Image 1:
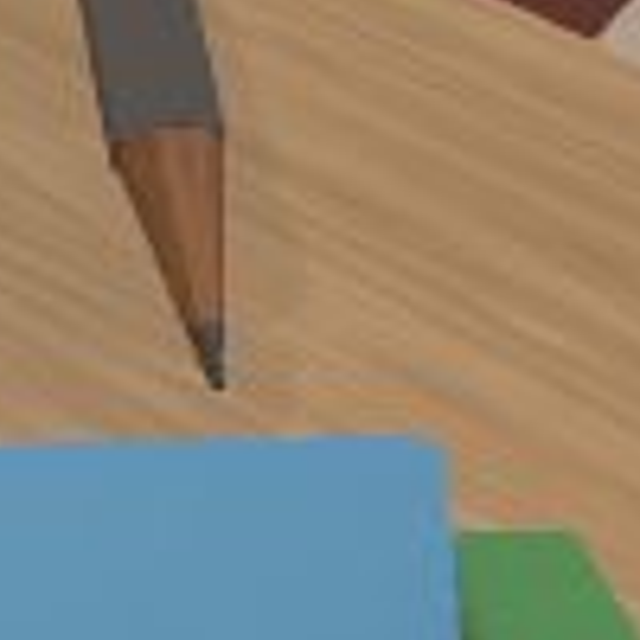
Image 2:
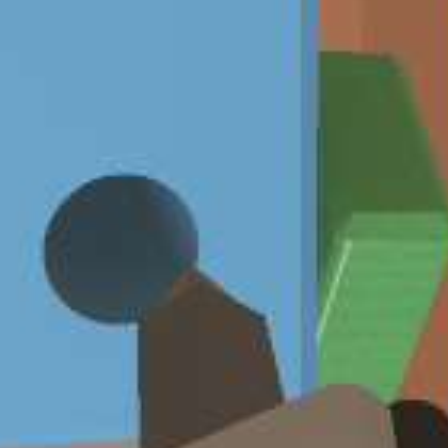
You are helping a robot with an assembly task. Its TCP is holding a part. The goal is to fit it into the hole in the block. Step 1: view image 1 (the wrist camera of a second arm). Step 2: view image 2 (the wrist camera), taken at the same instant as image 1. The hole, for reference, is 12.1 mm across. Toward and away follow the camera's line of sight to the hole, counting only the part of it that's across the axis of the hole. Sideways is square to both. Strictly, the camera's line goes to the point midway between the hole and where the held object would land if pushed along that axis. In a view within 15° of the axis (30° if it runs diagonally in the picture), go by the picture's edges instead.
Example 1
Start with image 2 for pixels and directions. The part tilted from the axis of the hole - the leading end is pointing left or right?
right
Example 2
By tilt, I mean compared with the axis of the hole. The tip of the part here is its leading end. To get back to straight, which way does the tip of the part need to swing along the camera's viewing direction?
Toward the camera
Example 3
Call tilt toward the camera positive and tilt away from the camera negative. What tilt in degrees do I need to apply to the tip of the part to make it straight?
+7°
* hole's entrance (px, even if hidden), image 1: [164, 495]
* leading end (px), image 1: [218, 389]
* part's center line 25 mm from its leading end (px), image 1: [152, 74]
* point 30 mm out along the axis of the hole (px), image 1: [143, 91]
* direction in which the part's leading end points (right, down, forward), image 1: [0.18, 0.85, -0.50]
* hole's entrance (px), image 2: [121, 249]
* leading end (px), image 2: [192, 272]
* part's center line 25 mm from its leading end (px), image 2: [205, 387]
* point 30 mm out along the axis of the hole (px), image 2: [184, 408]
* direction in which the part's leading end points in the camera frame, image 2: [-0.02, -0.10, 1.00]
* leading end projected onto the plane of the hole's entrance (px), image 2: [175, 239]
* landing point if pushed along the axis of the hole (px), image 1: [224, 495]
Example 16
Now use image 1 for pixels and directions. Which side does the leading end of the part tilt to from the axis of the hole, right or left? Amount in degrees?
right, 8°
